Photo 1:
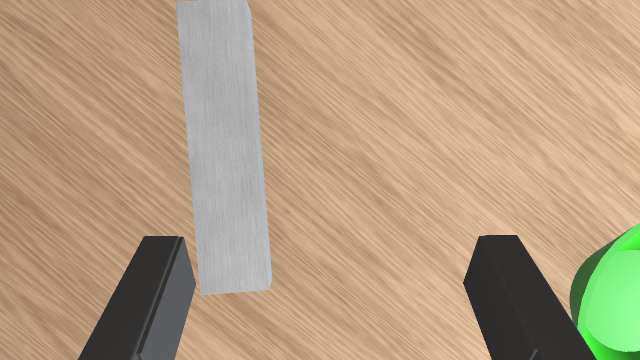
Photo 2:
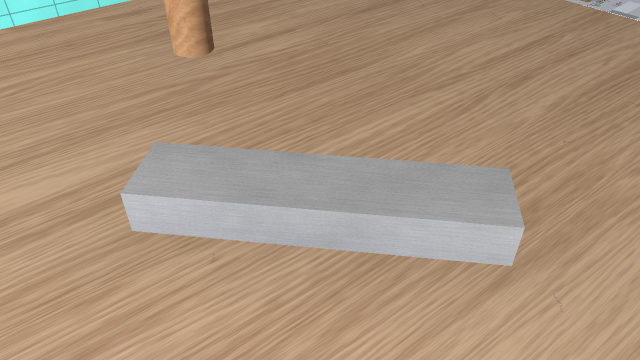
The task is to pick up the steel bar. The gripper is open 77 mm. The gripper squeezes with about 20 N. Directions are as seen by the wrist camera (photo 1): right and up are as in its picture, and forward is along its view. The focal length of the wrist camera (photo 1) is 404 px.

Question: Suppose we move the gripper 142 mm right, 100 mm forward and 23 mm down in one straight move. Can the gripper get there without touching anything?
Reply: Yes.
